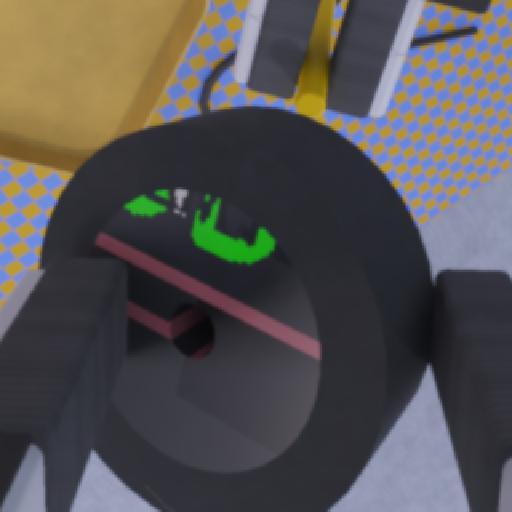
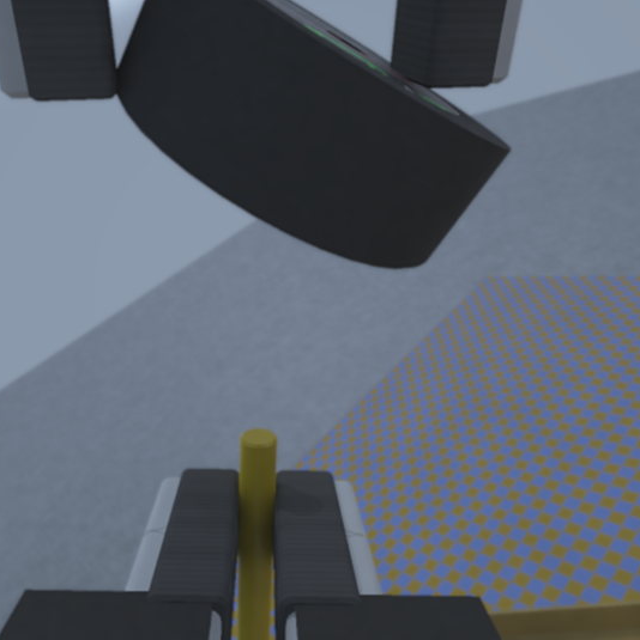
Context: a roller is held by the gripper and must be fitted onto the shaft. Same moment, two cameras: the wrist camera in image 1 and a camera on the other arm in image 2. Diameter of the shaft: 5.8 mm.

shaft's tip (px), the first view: (309, 106)
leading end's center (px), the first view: (266, 280)
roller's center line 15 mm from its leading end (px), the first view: (207, 319)
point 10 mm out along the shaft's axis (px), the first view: (305, 134)
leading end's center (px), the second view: (279, 163)
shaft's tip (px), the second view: (258, 436)
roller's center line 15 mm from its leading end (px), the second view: (333, 68)
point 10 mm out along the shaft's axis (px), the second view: (260, 376)
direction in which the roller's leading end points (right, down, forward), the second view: [-0.48, 0.76, 0.44]
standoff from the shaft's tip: 41.1 mm
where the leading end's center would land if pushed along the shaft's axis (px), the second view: (271, 418)
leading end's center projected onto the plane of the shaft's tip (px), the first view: (291, 129)
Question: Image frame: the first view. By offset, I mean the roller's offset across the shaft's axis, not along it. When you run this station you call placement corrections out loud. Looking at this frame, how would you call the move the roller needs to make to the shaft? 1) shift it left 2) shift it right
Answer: 2
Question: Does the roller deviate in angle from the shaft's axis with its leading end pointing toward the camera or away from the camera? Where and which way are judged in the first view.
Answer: away
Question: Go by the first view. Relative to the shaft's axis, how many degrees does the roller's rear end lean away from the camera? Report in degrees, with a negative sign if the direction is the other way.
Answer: -17
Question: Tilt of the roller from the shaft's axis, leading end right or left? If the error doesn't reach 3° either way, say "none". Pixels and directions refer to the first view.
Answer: right
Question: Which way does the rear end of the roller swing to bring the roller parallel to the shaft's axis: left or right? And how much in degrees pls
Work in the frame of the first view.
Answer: right, 25°
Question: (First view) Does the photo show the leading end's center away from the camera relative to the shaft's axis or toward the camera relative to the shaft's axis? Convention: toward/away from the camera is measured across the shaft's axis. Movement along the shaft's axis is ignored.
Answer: away
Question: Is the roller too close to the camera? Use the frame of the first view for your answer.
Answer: No.
